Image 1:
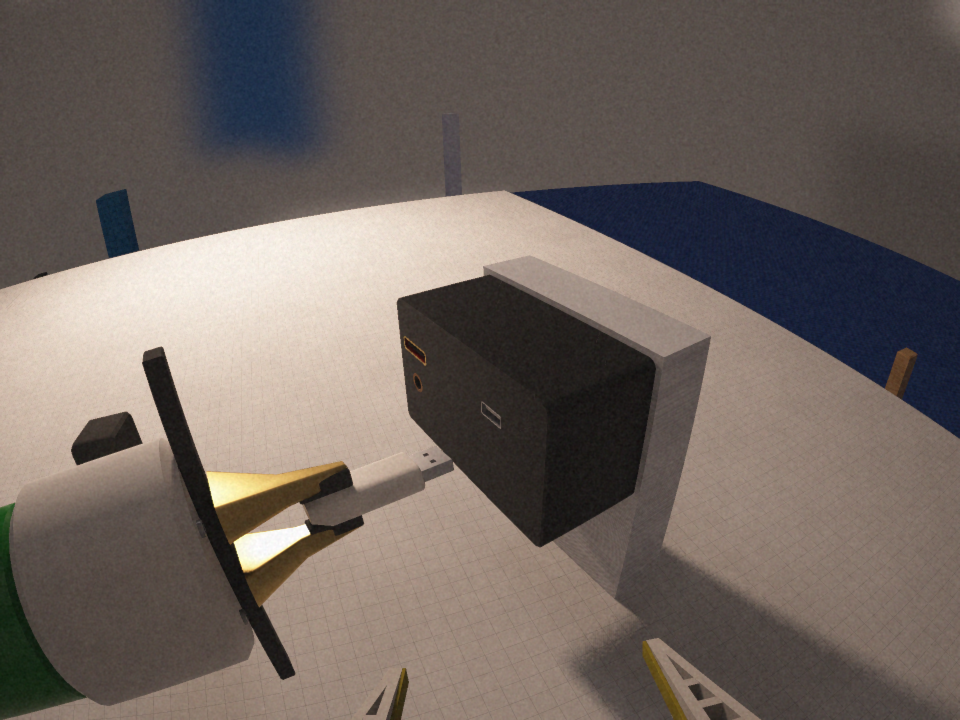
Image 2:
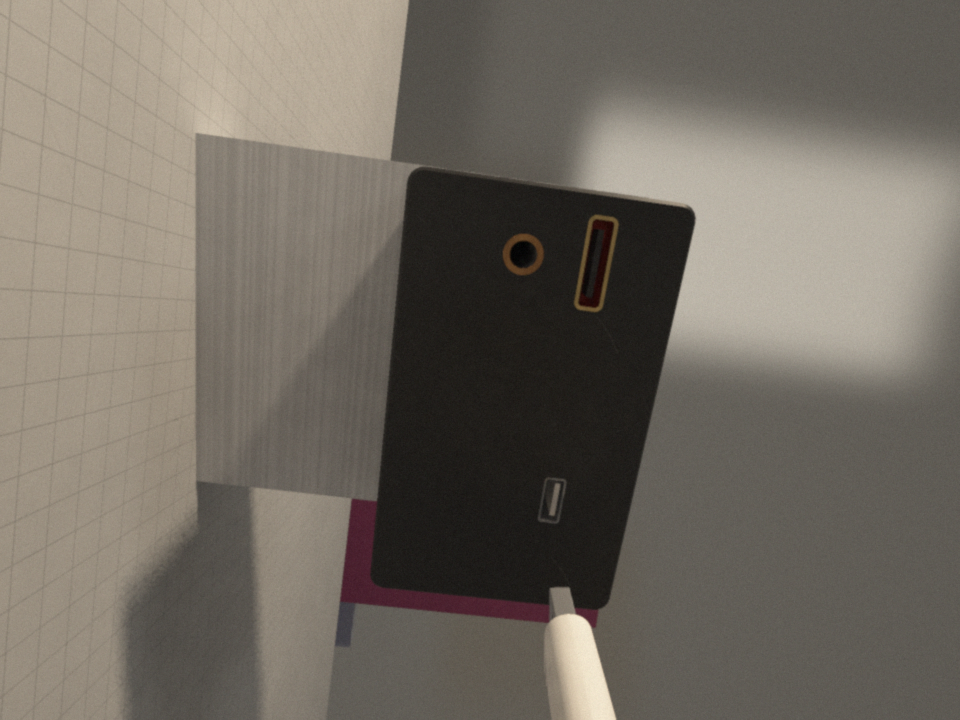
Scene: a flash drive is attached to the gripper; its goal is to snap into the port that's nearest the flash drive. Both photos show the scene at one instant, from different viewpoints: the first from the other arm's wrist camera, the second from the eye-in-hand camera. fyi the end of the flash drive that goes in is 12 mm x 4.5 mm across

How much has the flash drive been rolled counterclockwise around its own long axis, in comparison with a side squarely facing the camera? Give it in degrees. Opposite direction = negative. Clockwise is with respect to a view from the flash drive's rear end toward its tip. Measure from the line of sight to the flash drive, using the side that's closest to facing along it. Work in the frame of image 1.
-33.1
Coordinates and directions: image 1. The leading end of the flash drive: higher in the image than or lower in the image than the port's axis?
lower
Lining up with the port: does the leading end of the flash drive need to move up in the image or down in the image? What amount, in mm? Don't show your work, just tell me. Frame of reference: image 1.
up, 8.1 mm
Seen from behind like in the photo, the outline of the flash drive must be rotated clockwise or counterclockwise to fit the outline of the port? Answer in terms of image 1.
clockwise
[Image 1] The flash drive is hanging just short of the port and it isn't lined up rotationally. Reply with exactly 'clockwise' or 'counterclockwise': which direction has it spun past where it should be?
counterclockwise
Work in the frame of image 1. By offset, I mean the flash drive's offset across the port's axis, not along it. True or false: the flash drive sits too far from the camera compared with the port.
False
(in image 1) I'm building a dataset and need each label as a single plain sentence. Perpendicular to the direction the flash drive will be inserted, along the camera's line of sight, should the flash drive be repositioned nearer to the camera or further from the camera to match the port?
It should be repositioned further from the camera.
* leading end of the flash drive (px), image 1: [445, 457]
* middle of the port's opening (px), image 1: [491, 414]
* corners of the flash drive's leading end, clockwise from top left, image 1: [436, 445], [452, 459], [454, 470], [438, 456]
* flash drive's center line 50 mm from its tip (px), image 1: [306, 511]
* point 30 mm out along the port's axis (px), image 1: [420, 442]
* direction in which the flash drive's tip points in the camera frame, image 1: [0.85, -0.28, 0.44]
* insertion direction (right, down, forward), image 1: [0.85, -0.28, 0.45]
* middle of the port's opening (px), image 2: [552, 500]
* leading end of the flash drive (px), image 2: [559, 609]
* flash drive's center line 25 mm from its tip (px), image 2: [578, 702]
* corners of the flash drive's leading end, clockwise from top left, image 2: [549, 587], [569, 586], [568, 631], [549, 632]
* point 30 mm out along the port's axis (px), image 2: [570, 571]
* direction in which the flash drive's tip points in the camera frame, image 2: [-0.01, -0.25, 0.97]
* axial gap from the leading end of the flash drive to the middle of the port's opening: 27.0 mm
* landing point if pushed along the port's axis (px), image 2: [544, 540]
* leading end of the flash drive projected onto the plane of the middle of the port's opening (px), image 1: [510, 430]
